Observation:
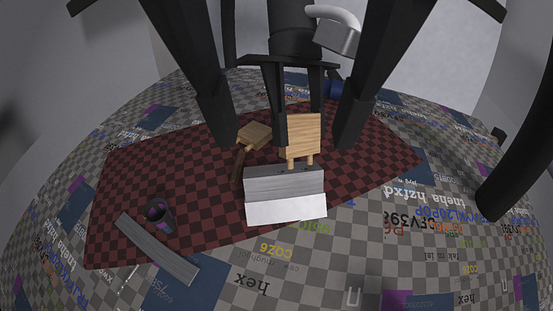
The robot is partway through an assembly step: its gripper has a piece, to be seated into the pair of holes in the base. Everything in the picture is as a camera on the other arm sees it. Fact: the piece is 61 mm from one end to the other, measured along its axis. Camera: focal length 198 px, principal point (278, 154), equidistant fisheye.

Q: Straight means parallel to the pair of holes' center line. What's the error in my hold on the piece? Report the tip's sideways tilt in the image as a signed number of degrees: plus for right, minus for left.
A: -2°
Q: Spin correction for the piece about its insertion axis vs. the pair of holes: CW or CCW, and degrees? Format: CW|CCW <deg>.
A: CW 22
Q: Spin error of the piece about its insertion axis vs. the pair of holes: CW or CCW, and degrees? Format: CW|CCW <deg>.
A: CCW 22
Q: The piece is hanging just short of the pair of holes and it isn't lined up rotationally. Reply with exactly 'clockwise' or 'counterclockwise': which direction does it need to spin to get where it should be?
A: clockwise
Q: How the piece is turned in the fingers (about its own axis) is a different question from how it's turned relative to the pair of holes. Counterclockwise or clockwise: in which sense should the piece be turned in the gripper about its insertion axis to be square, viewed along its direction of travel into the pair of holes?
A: Counterclockwise
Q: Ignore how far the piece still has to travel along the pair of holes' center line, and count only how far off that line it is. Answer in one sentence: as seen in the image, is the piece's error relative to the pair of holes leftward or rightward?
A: Its error is rightward.
